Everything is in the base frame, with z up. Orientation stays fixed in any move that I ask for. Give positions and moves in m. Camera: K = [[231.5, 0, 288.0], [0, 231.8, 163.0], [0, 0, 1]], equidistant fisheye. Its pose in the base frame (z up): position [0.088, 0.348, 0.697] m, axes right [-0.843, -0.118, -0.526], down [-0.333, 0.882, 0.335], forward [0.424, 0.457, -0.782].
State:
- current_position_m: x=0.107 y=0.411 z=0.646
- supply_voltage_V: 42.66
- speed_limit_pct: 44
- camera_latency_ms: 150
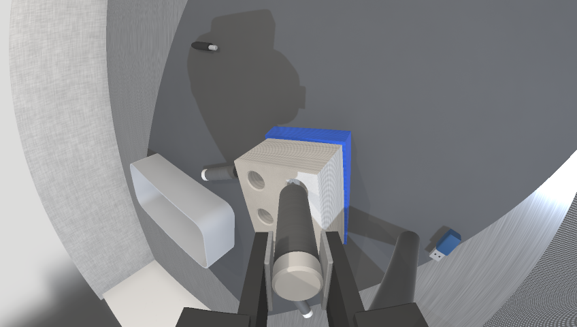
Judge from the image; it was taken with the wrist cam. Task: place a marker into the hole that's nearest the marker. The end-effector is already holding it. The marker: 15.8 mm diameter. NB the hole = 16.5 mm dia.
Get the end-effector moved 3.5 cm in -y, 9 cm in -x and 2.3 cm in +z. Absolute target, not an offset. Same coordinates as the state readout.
x=0.017 y=0.376 z=0.669
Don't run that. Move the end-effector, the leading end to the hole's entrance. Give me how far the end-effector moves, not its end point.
x=0.000 y=0.008 z=-0.006
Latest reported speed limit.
44%
